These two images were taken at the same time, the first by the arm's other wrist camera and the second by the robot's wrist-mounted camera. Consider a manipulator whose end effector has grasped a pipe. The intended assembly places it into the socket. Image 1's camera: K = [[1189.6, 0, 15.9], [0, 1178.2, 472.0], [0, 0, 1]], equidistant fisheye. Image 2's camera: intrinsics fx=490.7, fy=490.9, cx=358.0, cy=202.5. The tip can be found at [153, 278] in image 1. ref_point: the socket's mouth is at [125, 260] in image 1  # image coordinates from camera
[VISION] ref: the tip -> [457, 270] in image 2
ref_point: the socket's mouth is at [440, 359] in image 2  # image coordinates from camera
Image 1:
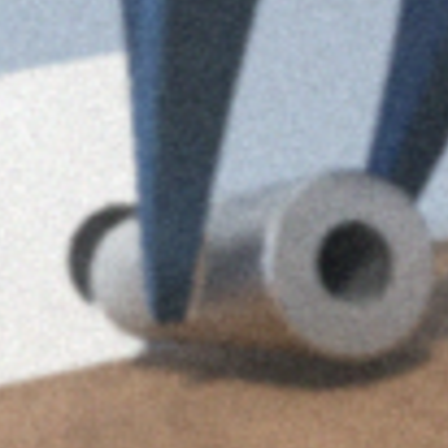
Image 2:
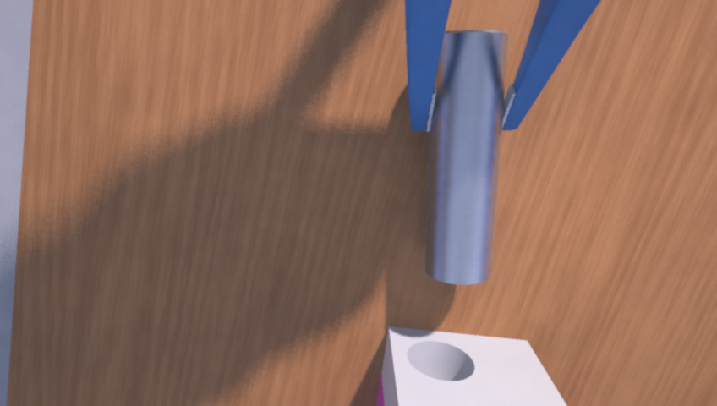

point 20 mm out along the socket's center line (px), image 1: [141, 258]
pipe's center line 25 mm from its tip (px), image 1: [197, 274]
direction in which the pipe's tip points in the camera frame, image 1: [-0.19, -0.13, 0.97]
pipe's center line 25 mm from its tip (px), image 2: [461, 205]
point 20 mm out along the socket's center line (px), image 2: [449, 312]
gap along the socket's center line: 35 mm
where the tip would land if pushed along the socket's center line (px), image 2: [442, 353]
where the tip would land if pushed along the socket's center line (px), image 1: [123, 279]

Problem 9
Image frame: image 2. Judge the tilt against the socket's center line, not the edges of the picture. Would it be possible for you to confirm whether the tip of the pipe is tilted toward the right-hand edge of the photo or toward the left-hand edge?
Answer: It is tilted toward the right-hand edge.

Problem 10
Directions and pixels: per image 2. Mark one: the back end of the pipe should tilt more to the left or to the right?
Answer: right

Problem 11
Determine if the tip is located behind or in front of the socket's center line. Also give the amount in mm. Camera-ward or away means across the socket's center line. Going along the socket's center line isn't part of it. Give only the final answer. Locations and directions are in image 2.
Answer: 4 mm behind

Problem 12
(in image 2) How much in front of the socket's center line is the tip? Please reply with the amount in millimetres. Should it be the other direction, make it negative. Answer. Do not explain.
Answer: -4
